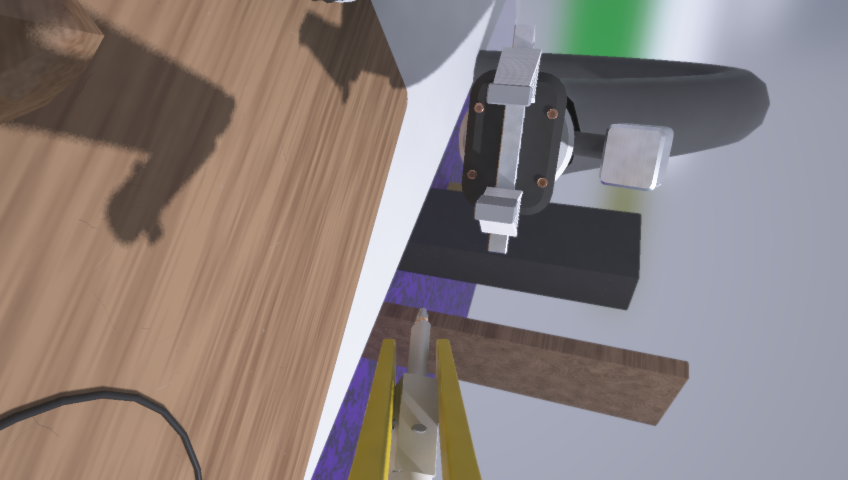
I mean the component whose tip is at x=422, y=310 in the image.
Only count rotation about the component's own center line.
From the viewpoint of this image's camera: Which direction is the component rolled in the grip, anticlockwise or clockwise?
clockwise
